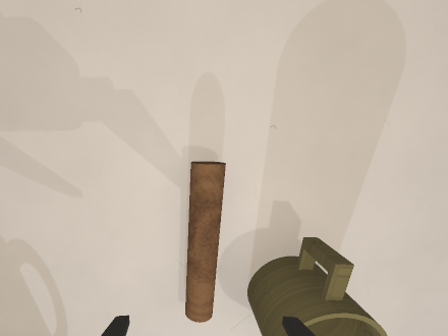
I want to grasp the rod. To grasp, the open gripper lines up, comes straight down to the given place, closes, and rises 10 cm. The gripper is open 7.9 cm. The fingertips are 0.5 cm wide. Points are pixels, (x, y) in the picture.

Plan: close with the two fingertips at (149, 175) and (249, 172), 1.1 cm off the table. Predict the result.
It's held firmly, and lifts cleanly.
